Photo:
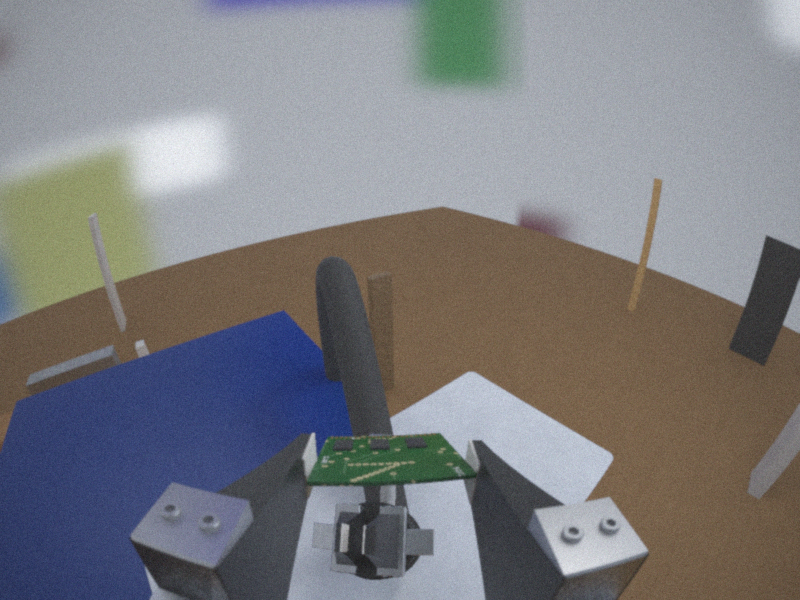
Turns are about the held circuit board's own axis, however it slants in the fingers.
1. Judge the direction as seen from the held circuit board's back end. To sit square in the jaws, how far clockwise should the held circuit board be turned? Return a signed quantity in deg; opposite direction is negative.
+4

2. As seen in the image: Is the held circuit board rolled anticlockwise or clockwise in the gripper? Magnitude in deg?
anticlockwise, 4°

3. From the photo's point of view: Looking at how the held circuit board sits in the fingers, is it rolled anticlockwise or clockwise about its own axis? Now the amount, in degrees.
anticlockwise, 4°

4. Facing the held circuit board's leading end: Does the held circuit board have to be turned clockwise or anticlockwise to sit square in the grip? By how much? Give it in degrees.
anticlockwise, 4°
